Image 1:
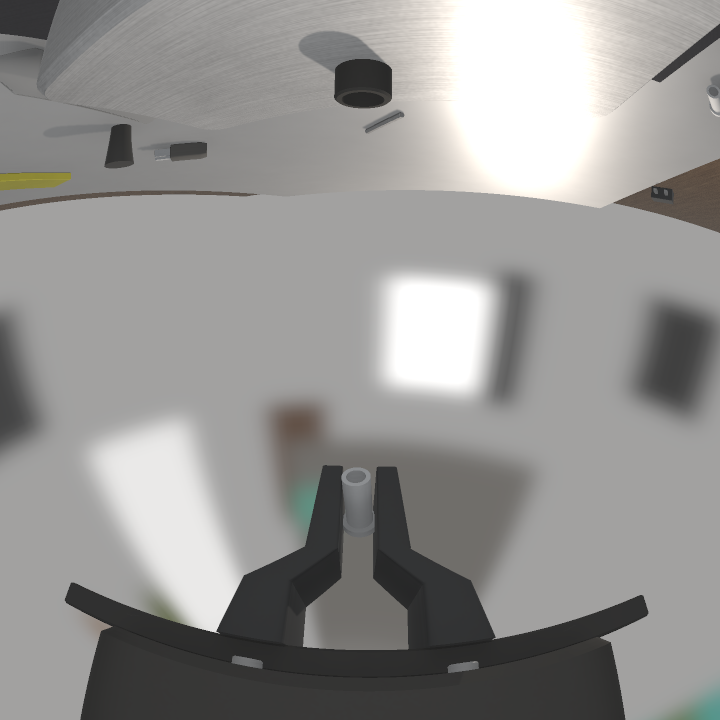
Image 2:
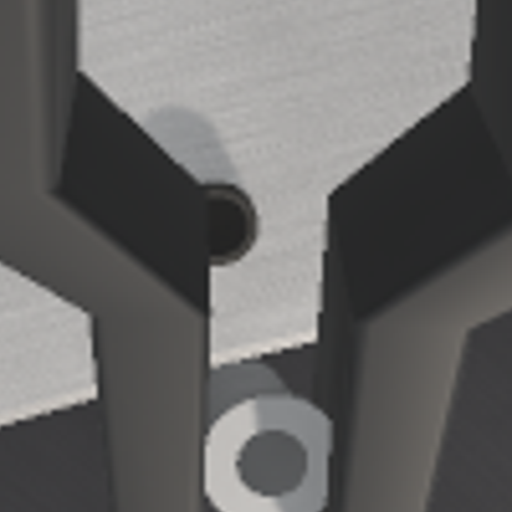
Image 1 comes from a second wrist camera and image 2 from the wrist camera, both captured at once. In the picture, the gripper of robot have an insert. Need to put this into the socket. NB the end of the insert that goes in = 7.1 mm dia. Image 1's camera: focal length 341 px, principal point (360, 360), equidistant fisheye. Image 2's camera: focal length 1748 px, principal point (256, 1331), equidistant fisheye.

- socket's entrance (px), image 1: (362, 99)
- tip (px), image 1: (355, 476)
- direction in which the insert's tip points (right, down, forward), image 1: [-0.06, -0.93, -0.36]
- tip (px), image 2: (241, 403)
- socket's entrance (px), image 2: (216, 227)
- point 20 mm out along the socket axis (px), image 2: (221, 250)
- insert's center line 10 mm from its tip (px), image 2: (258, 435)
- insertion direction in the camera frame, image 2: [-0.05, -0.69, 0.72]
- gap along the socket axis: 79.5 mm
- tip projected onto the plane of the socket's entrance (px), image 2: (213, 253)
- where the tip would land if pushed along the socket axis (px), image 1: (362, 106)
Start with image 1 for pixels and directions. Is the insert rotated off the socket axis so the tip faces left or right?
left
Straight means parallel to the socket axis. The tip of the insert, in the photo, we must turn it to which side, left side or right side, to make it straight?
right
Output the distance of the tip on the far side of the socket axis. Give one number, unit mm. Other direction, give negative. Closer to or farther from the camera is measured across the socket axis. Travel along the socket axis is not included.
3.3
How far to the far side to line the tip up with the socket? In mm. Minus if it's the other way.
-3.3
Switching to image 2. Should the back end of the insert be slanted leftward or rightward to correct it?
It should be slanted leftward.
